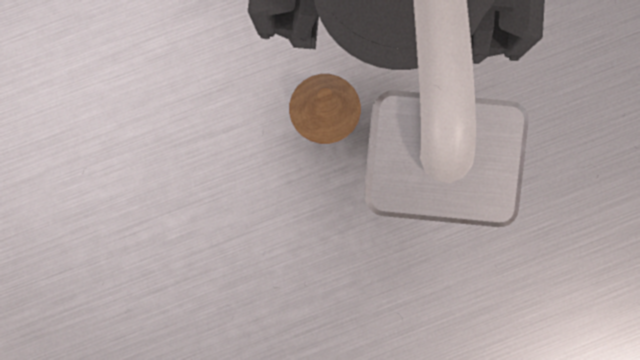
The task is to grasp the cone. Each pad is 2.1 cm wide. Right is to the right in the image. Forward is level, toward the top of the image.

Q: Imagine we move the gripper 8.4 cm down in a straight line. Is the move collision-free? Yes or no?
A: No
